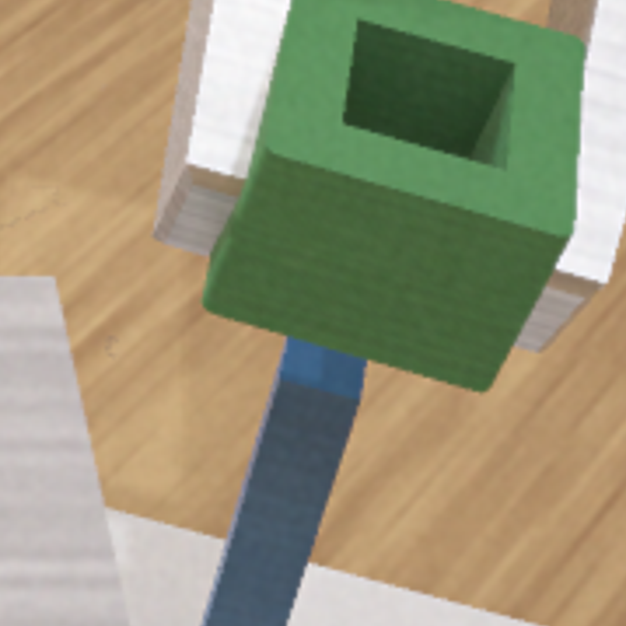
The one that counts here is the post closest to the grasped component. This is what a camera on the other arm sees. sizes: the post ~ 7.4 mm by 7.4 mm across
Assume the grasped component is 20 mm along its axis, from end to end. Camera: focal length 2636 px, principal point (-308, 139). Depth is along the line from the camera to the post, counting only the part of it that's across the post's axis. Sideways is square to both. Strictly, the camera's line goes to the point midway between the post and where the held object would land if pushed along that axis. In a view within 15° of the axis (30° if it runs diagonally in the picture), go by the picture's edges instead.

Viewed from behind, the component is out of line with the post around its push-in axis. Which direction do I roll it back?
Clockwise
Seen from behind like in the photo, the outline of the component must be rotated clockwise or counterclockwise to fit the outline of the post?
clockwise
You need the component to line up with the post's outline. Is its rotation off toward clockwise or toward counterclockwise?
It's off toward counterclockwise.
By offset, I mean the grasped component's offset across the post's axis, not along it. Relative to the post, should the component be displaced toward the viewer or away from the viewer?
Toward the viewer
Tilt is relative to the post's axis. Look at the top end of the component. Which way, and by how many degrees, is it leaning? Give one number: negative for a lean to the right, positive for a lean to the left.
-5°
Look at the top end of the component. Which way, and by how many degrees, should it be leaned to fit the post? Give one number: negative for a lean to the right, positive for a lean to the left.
+5°
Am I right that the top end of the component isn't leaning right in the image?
No
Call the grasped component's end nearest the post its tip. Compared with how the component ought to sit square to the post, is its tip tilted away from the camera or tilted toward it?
Away from the camera
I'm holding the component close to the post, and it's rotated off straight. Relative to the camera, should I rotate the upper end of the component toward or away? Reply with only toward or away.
away
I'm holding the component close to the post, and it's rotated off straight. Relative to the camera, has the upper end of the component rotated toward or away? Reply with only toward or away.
toward
